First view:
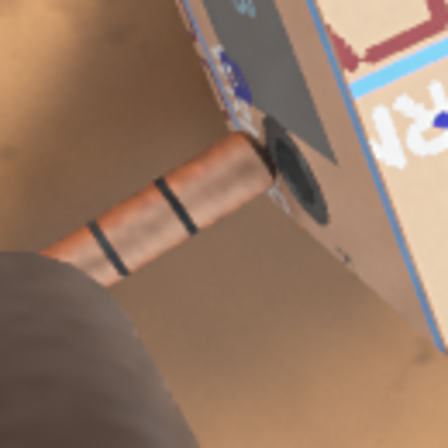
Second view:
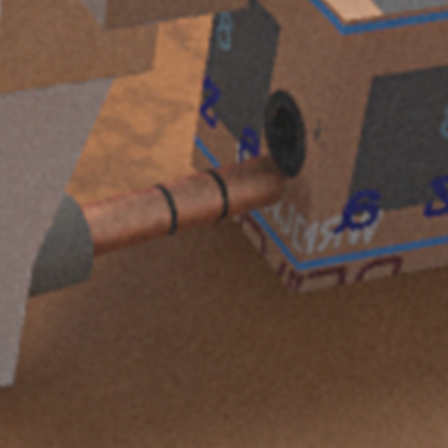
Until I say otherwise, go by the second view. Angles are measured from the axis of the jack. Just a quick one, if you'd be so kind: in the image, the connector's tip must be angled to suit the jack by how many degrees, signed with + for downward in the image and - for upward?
+5°
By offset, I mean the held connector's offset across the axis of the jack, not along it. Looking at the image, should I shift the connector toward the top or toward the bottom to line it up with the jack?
Shift it toward the top of the image.
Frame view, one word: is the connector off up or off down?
down
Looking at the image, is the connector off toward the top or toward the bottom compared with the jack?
It's off toward the bottom of the image.
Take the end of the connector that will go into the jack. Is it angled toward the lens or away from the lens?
Away from the lens
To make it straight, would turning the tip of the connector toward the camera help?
Yes
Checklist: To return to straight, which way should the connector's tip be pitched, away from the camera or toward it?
The tip should be pitched 6° toward the camera.
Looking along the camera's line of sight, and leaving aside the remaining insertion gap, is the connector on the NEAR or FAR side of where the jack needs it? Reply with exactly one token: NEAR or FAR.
FAR
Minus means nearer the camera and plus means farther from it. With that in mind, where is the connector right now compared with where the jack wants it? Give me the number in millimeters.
+3.7 mm
